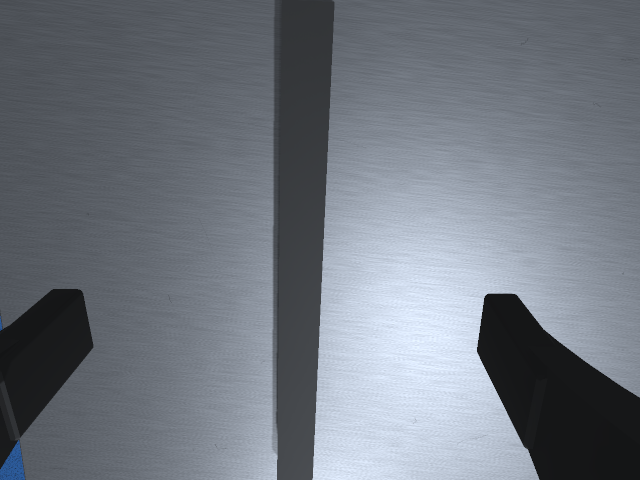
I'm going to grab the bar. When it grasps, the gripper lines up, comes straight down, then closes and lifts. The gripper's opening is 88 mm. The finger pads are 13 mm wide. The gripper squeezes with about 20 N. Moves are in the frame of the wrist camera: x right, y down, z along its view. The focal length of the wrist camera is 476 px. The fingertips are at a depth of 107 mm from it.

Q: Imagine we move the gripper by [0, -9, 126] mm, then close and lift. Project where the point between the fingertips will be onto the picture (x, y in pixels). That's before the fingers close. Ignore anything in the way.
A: [303, 258]

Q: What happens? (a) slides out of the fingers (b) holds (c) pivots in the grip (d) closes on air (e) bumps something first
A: b

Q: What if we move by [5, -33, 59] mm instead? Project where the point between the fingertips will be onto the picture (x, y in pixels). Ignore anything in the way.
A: [311, 196]

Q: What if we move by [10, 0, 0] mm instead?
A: [326, 321]

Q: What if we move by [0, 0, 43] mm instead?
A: [293, 298]

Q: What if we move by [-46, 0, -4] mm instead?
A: [68, 323]
